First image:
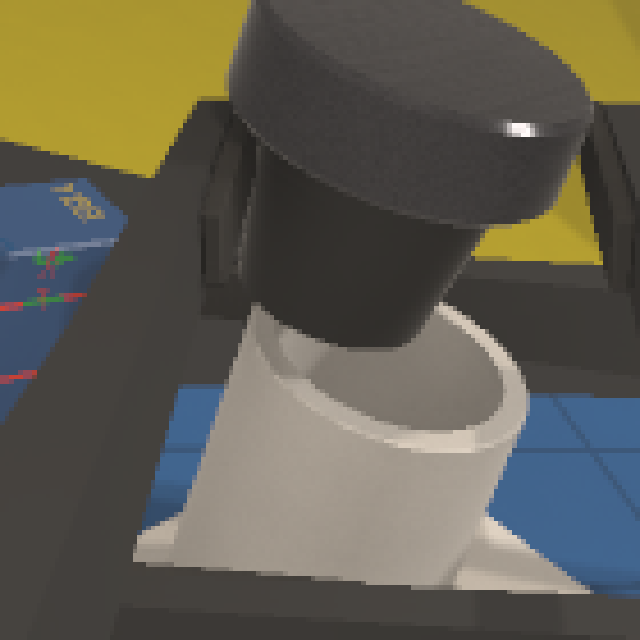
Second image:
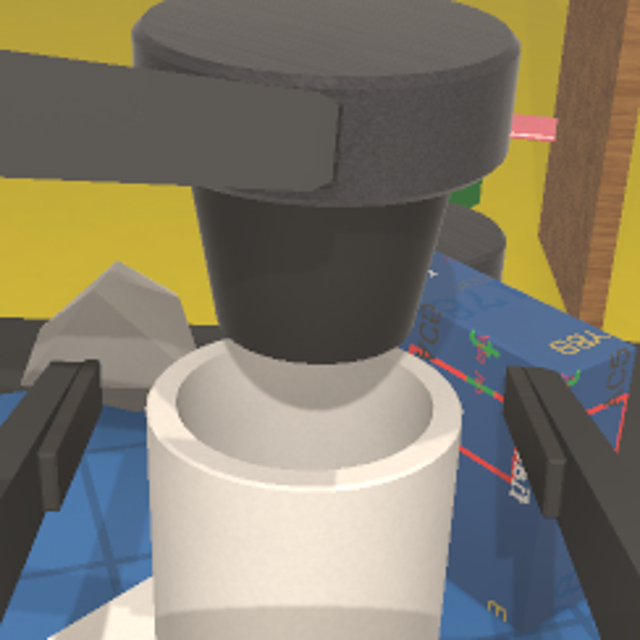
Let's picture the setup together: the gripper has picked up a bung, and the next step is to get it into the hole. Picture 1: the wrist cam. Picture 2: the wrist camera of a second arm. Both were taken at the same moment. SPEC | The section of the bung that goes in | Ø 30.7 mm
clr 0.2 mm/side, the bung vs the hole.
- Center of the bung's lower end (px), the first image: [331, 292]
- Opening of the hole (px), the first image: [392, 354]
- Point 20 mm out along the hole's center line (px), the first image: [442, 224]
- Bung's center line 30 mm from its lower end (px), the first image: [411, 86]
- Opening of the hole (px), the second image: [304, 399]
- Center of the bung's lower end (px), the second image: [315, 315]
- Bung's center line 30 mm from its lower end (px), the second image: [324, 81]
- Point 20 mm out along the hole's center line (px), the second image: [310, 246]
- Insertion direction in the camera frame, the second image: [-0.03, 0.88, 0.48]
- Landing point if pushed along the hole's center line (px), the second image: [313, 360]
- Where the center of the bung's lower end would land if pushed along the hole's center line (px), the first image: [316, 333]
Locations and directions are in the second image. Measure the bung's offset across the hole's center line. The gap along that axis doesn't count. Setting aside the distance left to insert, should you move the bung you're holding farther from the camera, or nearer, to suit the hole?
Nearer
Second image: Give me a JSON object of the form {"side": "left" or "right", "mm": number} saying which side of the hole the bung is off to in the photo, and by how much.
{"side": "right", "mm": 0.9}
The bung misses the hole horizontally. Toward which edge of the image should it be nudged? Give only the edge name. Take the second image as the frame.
left
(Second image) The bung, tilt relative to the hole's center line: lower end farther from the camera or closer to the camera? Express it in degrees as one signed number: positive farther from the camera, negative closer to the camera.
1
